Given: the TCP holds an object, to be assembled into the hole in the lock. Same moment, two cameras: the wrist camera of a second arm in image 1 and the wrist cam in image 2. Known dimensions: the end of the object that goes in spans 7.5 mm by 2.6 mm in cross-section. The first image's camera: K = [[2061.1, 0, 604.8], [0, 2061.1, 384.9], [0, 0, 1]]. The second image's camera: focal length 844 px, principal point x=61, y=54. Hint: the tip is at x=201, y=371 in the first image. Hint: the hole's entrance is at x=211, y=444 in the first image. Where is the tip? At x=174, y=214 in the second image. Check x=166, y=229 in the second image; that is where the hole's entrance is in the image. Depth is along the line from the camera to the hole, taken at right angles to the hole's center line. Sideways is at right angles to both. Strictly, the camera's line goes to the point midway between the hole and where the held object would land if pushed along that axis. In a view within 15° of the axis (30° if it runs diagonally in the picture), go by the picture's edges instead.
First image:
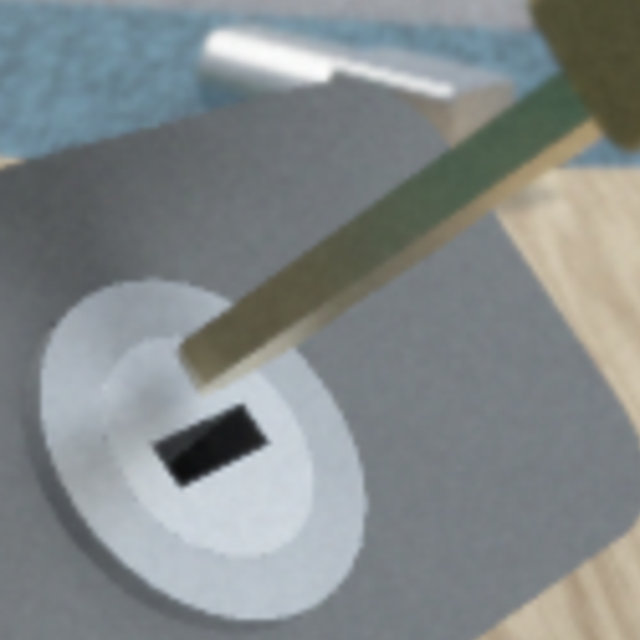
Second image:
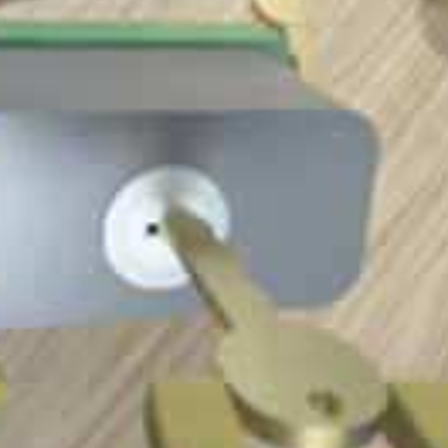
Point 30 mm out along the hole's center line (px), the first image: x=574, y=146
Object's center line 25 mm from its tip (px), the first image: x=526, y=144
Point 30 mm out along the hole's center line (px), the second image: x=240, y=332
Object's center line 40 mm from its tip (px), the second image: x=297, y=382
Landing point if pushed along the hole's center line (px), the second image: x=170, y=209
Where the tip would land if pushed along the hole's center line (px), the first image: x=180, y=389

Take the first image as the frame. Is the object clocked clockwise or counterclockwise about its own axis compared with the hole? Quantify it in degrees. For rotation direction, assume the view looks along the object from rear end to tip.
0.0°

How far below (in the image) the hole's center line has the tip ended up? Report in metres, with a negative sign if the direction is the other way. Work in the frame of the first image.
-0.0034

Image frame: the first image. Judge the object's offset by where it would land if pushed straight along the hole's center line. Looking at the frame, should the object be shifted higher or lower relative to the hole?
Lower

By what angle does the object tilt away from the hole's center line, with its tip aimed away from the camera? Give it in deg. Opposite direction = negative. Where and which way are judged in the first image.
-1.6

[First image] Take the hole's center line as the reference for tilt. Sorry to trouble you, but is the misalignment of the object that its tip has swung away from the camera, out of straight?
No
